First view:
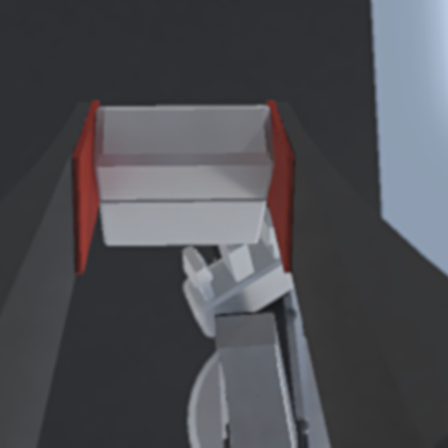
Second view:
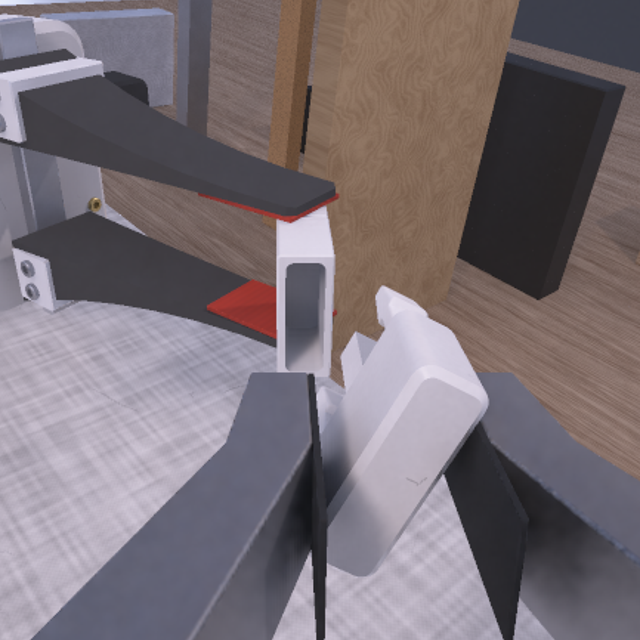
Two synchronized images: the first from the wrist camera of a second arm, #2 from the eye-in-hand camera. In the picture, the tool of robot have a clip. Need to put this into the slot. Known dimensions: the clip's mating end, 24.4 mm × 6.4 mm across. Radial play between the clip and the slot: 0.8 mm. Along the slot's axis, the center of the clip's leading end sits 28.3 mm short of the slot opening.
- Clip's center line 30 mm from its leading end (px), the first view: (244, 287)
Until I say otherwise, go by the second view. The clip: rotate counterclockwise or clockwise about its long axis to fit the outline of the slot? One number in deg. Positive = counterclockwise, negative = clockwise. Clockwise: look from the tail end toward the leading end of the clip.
+27
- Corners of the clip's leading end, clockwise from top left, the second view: (382, 284), (417, 302), (349, 413), (315, 397)
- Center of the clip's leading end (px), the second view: (365, 351)
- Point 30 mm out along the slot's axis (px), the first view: (179, 275)
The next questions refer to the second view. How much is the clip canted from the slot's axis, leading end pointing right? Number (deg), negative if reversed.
0
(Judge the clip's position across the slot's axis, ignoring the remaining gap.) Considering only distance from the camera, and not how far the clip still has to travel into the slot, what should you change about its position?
Move it farther from the camera
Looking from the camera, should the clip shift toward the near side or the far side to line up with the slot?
Far side
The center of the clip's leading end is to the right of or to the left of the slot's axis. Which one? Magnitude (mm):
Right, 9.9 mm
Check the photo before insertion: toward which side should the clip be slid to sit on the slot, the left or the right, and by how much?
The left, 9.9 mm
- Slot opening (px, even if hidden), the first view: (181, 217)
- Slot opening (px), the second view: (304, 319)
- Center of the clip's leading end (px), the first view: (230, 236)
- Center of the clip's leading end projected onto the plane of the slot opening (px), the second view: (348, 268)
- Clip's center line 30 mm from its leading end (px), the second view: (388, 453)
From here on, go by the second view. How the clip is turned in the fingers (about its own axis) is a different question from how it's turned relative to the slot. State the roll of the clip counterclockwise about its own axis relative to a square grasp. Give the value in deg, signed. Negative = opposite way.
-28
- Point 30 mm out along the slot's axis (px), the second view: (312, 415)
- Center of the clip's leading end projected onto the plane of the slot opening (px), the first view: (238, 178)
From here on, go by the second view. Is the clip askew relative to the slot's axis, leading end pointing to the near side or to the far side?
Far side
